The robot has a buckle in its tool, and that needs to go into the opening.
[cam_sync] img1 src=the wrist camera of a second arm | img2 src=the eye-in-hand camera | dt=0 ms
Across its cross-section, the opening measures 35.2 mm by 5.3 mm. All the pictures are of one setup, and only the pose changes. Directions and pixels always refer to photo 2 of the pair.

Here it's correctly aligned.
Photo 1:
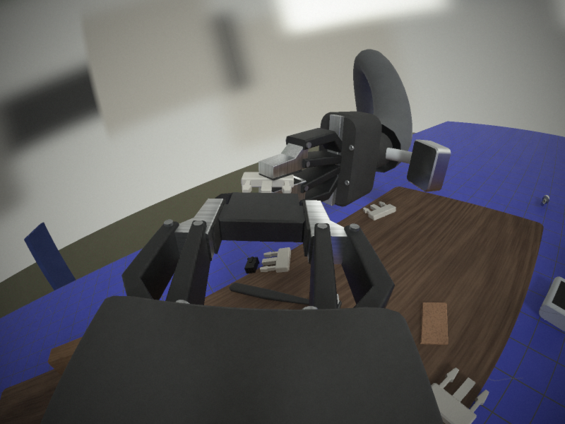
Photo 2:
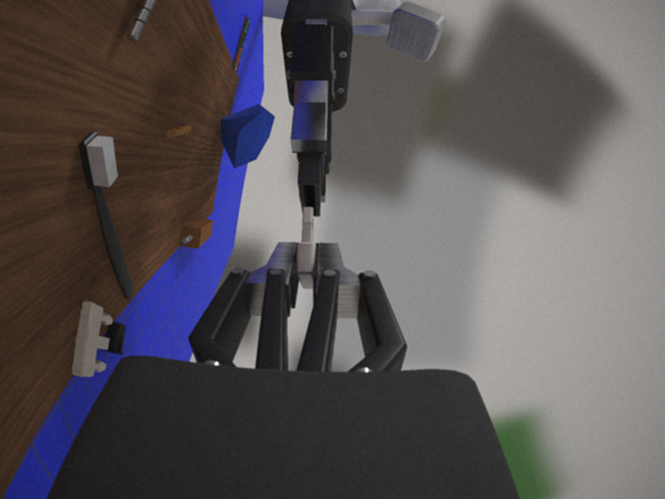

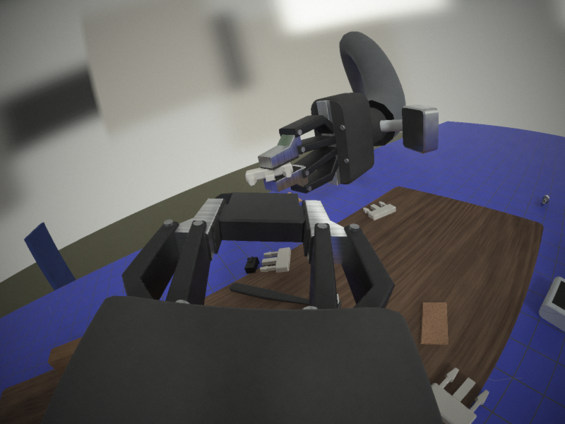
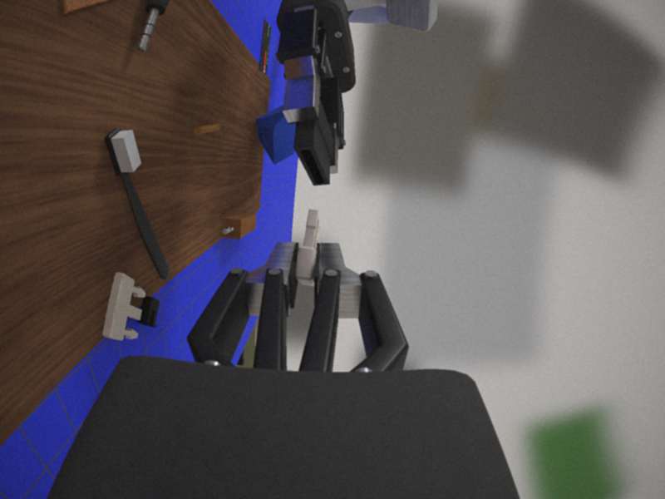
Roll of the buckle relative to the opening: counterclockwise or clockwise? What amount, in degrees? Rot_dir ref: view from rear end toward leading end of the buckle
13° clockwise

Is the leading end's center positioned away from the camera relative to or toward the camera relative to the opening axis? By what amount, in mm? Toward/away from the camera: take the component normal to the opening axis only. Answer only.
2.4 mm toward

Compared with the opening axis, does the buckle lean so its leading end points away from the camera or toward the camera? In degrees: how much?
7° toward

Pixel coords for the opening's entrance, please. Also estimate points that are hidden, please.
[313, 168]

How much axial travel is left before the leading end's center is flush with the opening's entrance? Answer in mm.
31.3 mm

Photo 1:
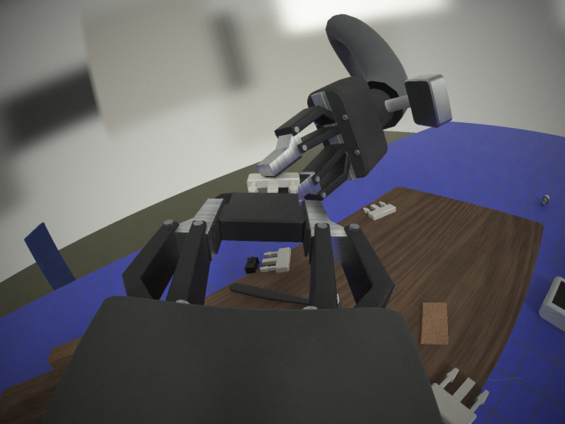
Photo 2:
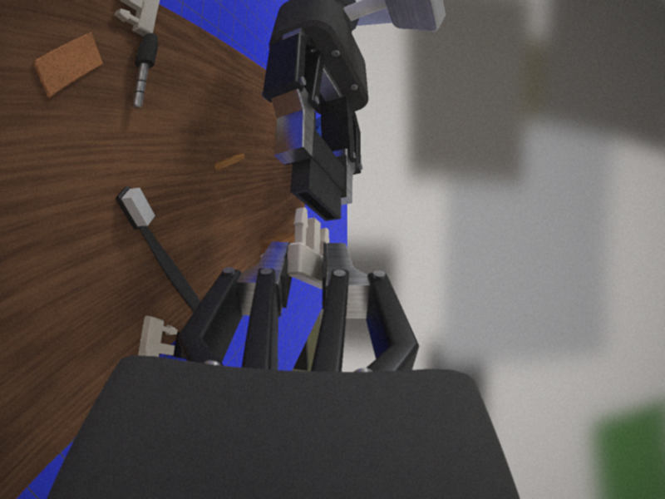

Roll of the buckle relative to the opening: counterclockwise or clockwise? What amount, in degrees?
3° clockwise

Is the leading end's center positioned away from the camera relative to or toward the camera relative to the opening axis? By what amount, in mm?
3.8 mm toward

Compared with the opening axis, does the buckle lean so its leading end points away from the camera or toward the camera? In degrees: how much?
0°

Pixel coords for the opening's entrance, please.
[317, 207]

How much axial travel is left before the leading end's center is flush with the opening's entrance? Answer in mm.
9.2 mm

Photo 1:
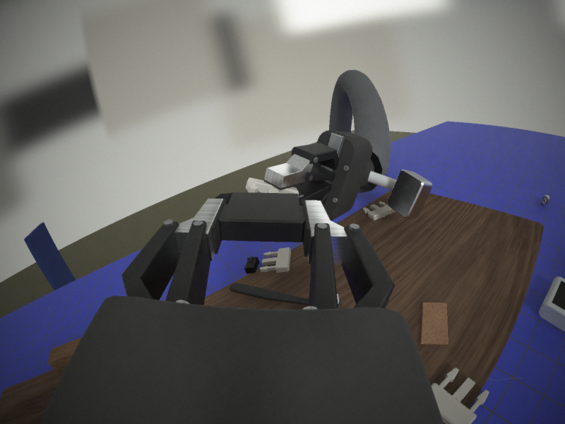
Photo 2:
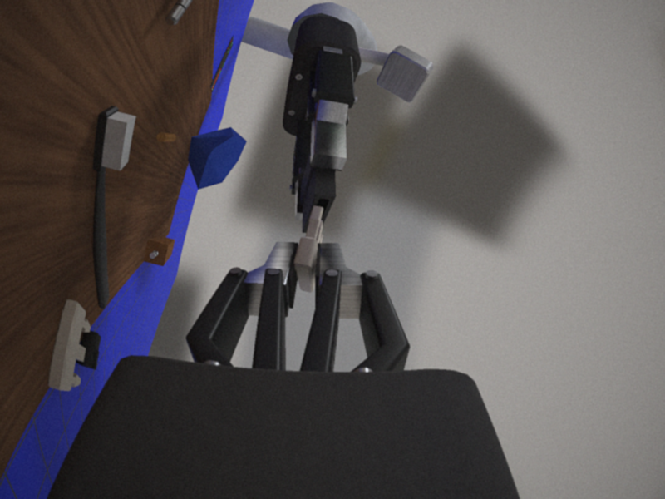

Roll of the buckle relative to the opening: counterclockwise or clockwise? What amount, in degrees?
12° counterclockwise

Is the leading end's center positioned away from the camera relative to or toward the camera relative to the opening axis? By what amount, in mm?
4.7 mm toward

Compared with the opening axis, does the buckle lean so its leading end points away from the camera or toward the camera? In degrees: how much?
1° toward

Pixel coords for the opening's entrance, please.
[317, 216]

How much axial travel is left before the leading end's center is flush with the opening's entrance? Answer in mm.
6.2 mm

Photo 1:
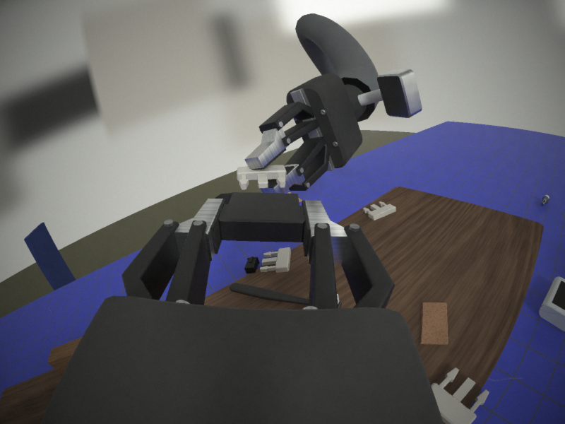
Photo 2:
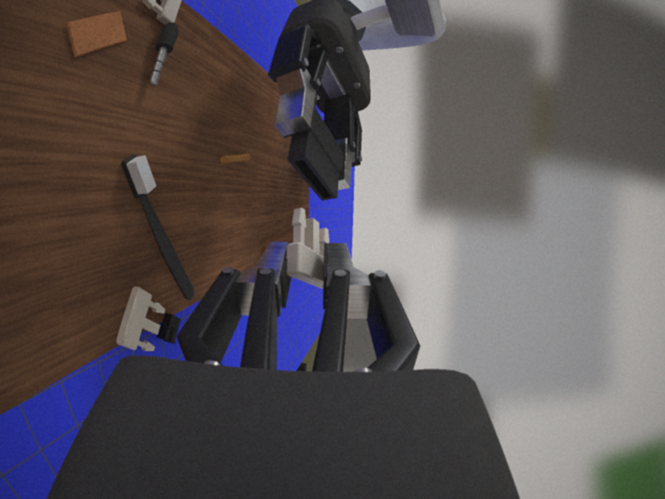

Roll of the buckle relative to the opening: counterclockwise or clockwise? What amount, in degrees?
1° clockwise

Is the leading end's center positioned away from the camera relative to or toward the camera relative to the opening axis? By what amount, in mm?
2.3 mm away

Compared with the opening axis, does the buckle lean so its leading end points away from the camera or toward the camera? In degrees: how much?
5° toward

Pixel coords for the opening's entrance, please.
[314, 180]

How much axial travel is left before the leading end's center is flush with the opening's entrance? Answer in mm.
23.1 mm

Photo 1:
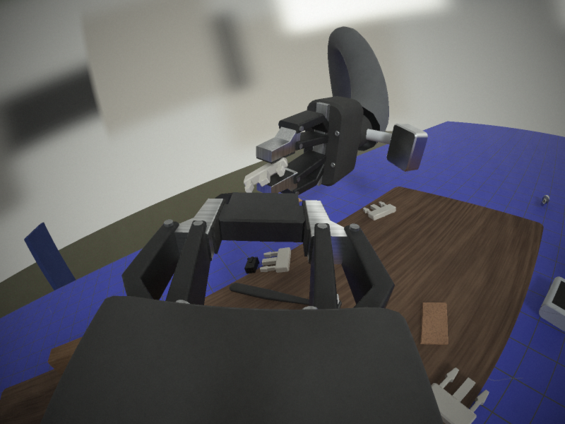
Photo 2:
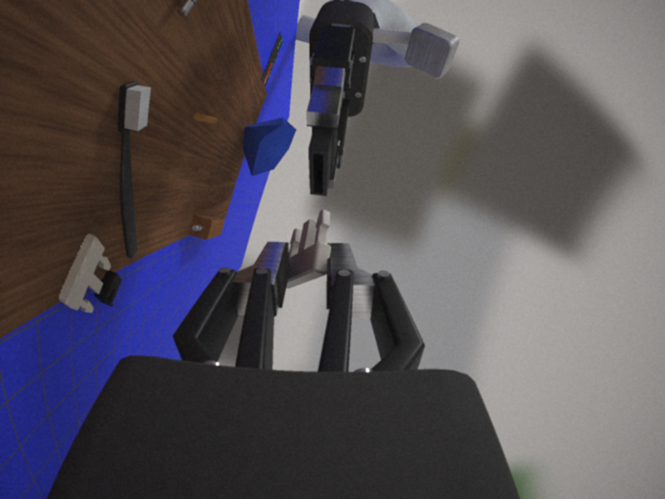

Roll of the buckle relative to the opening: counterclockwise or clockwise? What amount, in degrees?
32° clockwise

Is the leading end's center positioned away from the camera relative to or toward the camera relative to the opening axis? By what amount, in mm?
2.3 mm away

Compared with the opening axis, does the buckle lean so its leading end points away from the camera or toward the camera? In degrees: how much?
1° toward

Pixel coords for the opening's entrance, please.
[318, 175]

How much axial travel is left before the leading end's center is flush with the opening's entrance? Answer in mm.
28.4 mm
